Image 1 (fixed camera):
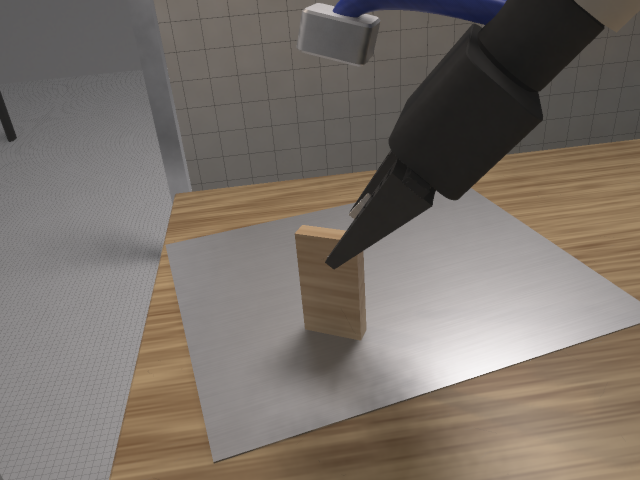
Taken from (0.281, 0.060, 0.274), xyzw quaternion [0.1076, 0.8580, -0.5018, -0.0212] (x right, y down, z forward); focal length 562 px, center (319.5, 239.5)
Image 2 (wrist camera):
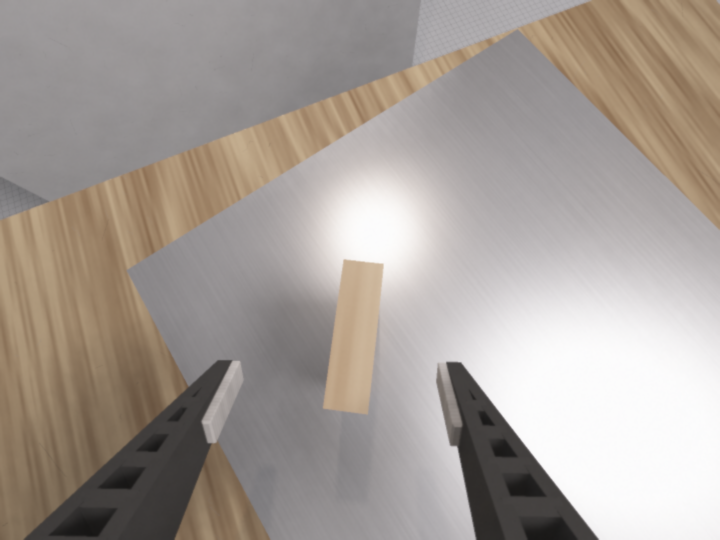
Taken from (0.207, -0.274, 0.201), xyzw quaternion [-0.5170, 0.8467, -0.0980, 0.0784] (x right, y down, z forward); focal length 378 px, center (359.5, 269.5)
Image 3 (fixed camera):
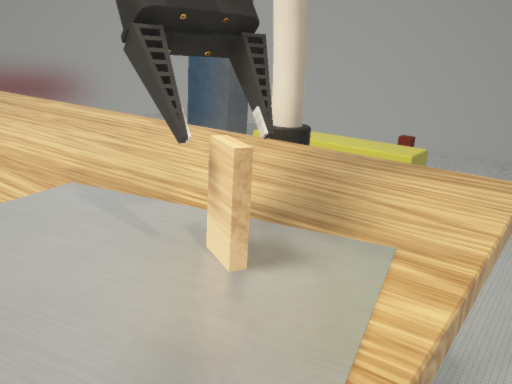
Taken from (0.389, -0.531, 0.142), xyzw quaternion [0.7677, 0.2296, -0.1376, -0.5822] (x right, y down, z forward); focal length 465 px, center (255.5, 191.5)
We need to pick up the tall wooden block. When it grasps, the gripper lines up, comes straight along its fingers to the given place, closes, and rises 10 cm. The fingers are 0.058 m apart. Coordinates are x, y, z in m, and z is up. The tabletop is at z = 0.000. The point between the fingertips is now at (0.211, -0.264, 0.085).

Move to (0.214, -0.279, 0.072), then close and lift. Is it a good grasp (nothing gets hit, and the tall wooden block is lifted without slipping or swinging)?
Yes
